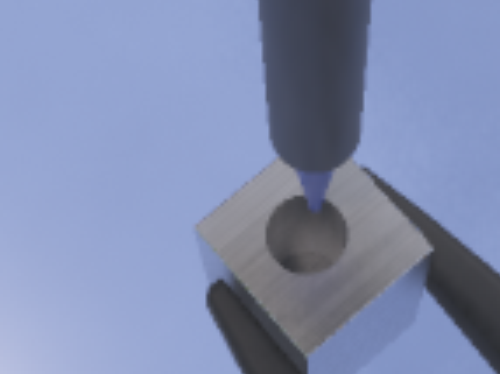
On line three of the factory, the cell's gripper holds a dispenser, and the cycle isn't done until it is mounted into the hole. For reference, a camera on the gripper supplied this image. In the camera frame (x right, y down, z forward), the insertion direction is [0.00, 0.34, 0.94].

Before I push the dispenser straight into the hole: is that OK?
Not yet. Move the dispenser 2 mm down in the image. Then guide it straight in.
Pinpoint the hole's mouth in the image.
(306, 234)
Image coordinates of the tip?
(315, 206)
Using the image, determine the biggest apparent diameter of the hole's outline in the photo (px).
83 px
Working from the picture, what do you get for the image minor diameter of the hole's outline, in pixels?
80 px
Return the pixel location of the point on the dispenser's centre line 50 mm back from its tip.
(314, 73)
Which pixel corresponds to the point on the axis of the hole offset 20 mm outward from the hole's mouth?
(305, 192)
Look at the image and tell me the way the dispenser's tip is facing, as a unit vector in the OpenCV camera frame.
[0.00, 0.34, 0.94]
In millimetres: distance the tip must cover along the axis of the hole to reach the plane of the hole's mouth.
Unclear from nearly end-on: about 0 to 14 mm. A side view would help.
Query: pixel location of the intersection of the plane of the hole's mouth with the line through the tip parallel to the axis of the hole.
(315, 219)
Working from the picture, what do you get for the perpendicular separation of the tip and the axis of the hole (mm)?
2 mm
